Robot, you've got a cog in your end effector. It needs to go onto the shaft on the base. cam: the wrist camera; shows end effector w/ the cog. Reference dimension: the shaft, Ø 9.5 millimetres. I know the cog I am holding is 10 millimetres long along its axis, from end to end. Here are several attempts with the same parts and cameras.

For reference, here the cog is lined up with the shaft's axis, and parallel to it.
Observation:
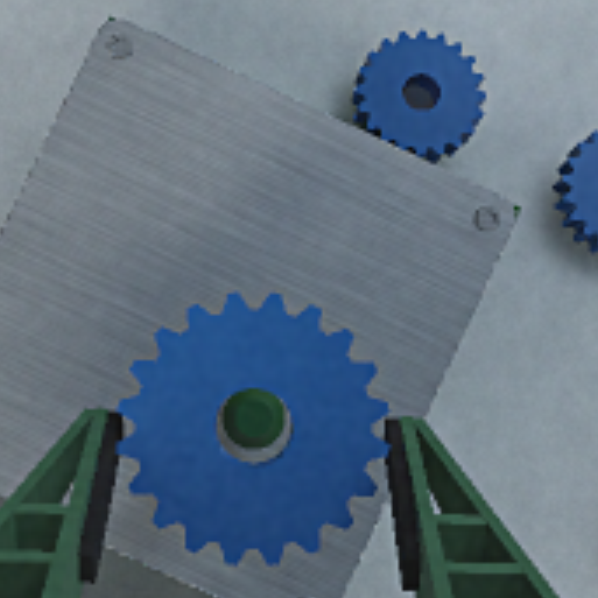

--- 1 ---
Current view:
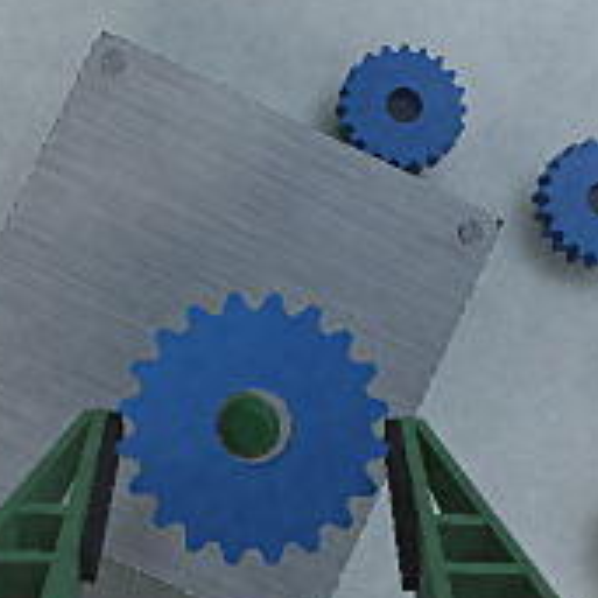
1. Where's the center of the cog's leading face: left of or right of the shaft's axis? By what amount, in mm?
0 mm

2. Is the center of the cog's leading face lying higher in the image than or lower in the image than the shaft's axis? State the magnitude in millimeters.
higher, 2 mm

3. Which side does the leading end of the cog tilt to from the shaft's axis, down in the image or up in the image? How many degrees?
0°
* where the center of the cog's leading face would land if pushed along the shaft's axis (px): (249, 416)

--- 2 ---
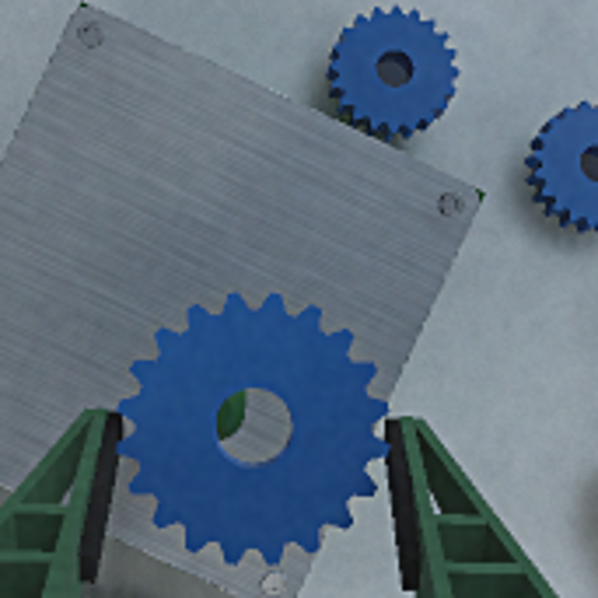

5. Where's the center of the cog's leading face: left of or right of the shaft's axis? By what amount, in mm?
right, 6 mm

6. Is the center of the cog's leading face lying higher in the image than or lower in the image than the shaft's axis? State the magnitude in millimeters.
higher, 1 mm

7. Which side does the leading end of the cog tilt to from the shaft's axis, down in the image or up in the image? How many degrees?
down, 3°
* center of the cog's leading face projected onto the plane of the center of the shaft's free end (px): (253, 407)

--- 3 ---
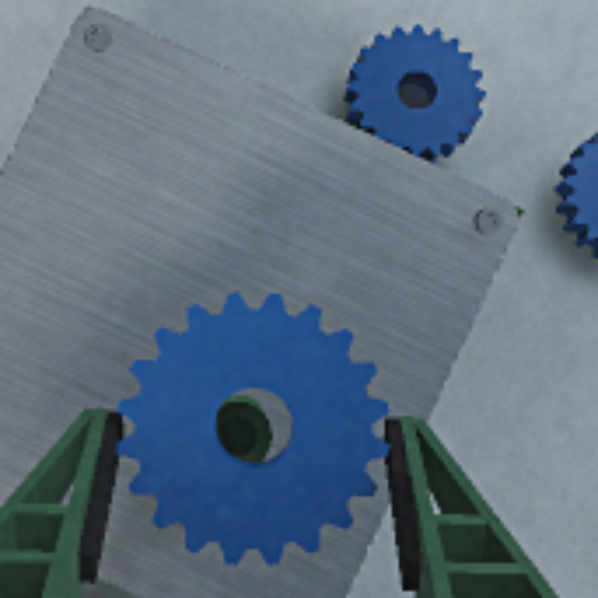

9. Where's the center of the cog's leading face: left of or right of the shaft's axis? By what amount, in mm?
right, 2 mm

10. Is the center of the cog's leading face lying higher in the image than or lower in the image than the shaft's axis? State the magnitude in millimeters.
higher, 2 mm

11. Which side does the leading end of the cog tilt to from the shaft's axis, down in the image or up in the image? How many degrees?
0°
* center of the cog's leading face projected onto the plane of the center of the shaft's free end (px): (253, 423)

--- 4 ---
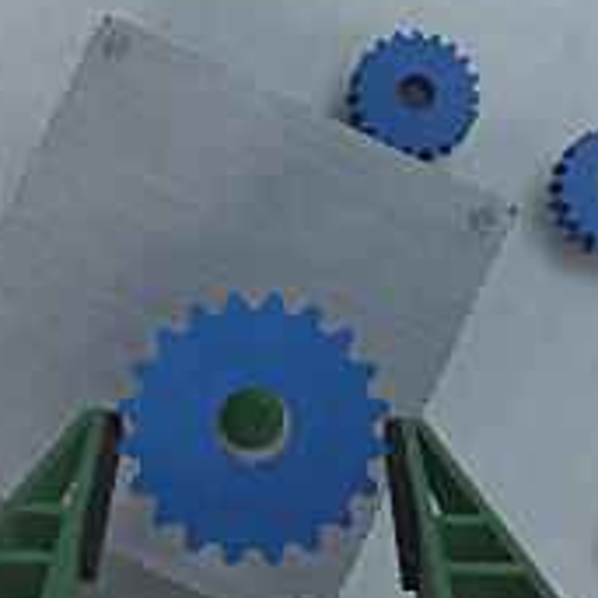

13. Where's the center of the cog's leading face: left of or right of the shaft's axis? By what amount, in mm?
0 mm

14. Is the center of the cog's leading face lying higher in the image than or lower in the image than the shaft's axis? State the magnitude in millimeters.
0 mm

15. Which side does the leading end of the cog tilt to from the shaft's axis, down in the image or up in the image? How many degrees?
0°
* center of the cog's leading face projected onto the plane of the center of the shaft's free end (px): (252, 418)
